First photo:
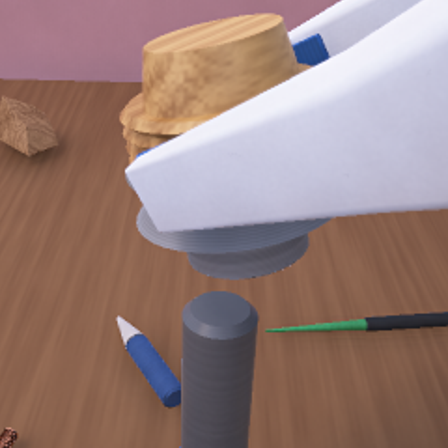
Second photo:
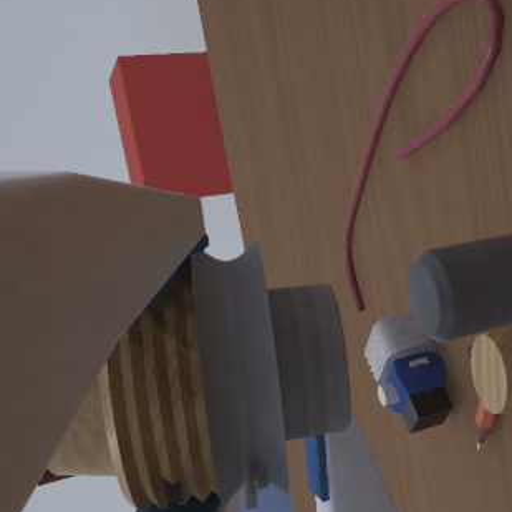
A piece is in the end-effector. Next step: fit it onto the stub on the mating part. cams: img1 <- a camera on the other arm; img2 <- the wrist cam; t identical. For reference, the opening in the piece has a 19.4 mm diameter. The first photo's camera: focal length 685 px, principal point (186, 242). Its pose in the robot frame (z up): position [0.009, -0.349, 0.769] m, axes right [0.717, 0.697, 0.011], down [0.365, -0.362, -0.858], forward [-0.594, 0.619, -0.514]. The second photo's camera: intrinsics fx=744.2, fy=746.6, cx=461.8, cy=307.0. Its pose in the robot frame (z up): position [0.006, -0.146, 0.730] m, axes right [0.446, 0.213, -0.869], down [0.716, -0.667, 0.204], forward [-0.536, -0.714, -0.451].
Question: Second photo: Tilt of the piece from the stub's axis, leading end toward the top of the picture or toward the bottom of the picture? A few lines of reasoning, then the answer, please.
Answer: Leading end at (337, 356)
30 mm back along its center line: (154, 381)
If it were straight, that would be at (157, 401)
The difference has a component of 19.8 px toward the top of the picture
At about 6.25 px/mm, that's 19.8 / 6.25 = 3.2 mm
Its back end leans asin(3.2 / 30) = 6° that way, so its leading end points toward the bottom of the picture
=> down
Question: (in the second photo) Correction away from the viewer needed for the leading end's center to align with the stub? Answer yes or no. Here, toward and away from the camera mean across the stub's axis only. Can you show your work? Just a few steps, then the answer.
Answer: The second photo: leading end at (337, 356), stub at (422, 299)
The first photo: leading end at (247, 249), stub at (220, 308)
Let g be the gap along the axis, d the offset away from the second photo's camera, and s the offset downward in the second photo
s ≈ 6.7 mm
In the second photo it looks 16.7 mm out along the axis: 0.91 g + 0.41 d - 0.01 s = 16.7
In the first photo it looks 5.3 mm across the axis (right is positive): -0.97 d + 0.22 s = 5.3
Solving: g = 20.2 mm, d = -3.9 mm
=> yes
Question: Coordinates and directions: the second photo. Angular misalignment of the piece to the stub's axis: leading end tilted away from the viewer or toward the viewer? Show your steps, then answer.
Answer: If it were straight, the piece would be seen about 73° from end-on
It's seen about 83° from end-on
Its back end leans 83 - 73 = 10° away from the viewer, so its leading end points toward the viewer
=> toward
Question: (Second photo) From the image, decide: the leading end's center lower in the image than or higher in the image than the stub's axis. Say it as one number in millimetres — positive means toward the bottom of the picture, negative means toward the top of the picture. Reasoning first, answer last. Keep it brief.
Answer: Leading end at (337, 356), stub at (422, 299)
Gap along the axis ≈ 20.1 mm
Pushed straight on, it lands at (438, 331)
Its miss has a component of 35.1 px toward the bottom of the picture
Scale that way ≈ 5.28 px/mm
Offset = 35.1 / 5.28 = 6.6 mm
=> 6.6
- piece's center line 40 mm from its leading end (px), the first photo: (218, 63)
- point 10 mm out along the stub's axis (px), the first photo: (222, 273)
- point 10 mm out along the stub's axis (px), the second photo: (374, 309)
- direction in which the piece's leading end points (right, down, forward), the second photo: [0.95, -0.12, 0.28]
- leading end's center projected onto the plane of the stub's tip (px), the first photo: (242, 324)
